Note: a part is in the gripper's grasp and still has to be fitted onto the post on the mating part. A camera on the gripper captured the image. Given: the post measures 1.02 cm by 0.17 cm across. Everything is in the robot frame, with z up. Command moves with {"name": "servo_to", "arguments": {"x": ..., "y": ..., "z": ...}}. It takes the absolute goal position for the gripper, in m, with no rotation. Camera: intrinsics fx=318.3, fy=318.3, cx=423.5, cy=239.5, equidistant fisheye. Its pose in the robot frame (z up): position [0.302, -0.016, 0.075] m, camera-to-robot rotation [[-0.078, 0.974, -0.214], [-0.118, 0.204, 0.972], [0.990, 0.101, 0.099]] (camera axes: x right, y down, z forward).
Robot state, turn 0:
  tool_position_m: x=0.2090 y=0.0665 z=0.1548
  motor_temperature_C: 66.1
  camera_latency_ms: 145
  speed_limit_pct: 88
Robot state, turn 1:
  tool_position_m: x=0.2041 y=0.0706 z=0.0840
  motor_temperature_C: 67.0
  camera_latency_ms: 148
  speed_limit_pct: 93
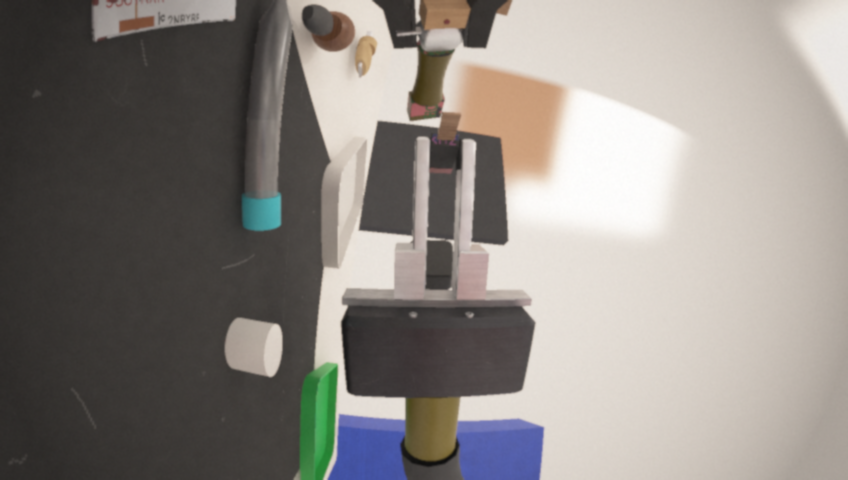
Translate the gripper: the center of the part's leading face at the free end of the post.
{"name": "servo_to", "arguments": {"x": 0.2012, "y": 0.0702, "z": 0.0988}}
